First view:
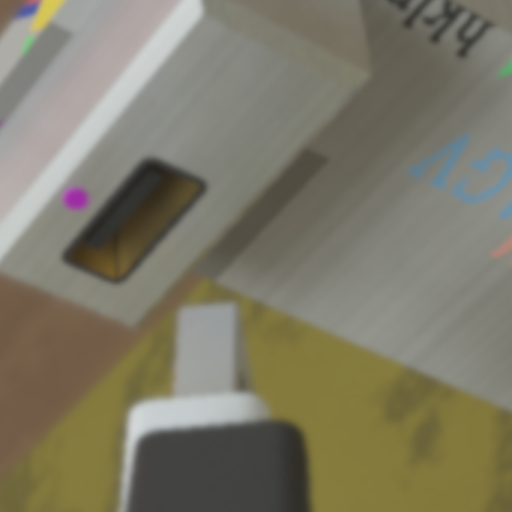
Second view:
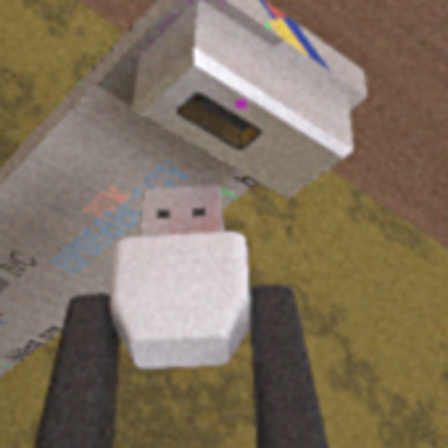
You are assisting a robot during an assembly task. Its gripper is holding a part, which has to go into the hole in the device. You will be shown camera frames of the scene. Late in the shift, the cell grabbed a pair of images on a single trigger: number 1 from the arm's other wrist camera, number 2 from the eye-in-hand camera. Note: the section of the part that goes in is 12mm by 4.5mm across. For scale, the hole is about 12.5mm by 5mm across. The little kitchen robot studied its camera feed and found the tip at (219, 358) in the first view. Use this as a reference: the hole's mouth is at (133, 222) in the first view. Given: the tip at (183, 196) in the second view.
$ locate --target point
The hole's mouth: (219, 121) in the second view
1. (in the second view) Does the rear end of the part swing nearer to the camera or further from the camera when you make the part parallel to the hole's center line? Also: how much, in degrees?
Further, 4 degrees
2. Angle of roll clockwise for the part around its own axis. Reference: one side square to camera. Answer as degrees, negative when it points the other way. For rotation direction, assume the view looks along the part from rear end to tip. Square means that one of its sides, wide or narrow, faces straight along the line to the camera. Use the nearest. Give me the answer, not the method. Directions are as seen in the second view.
-6
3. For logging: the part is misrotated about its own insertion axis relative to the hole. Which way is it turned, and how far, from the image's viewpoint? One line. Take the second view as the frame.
counterclockwise 43 degrees
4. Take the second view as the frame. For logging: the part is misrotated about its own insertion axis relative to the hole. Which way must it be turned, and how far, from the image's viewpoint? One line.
clockwise 43 degrees
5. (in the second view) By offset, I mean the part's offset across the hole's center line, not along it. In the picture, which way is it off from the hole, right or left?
left
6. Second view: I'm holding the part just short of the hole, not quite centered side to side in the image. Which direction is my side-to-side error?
Leftward.
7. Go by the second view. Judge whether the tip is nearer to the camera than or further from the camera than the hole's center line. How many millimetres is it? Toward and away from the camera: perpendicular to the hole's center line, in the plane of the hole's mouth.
Further, 6.3 mm
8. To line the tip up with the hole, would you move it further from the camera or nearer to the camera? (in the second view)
Nearer
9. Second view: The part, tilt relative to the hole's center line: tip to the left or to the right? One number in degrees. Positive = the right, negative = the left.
-3
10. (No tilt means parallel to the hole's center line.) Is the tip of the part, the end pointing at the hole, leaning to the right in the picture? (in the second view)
No
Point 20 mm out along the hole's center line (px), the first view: (137, 416)
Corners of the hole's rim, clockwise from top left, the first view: (149, 160), (202, 185), (118, 280), (65, 258)
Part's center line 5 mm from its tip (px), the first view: (217, 406)
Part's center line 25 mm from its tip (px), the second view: (180, 328)
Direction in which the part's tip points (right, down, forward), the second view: [-0.01, -0.64, 0.77]
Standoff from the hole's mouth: 10.6 mm
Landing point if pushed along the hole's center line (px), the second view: (187, 147)
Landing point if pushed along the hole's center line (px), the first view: (213, 261)
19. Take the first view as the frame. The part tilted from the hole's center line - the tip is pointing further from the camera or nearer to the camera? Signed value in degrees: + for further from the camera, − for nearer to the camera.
3
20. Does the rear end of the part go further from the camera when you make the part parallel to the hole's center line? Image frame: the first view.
Yes
